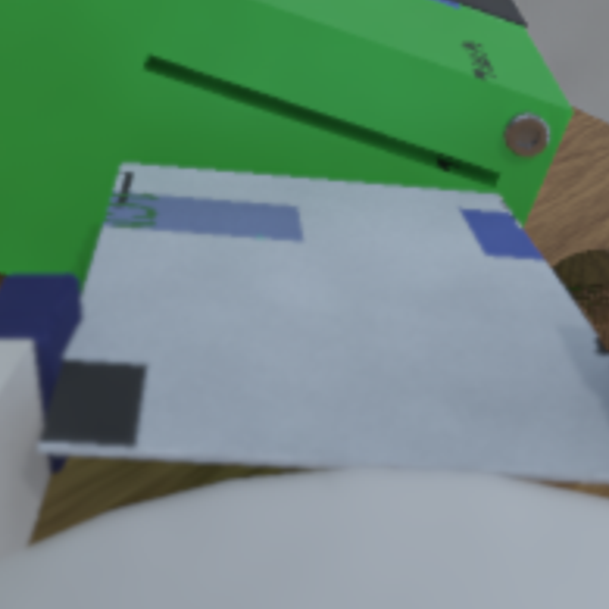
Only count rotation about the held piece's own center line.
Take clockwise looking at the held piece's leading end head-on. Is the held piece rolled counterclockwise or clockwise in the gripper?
Counterclockwise
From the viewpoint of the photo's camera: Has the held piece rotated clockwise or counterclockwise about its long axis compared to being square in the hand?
Clockwise
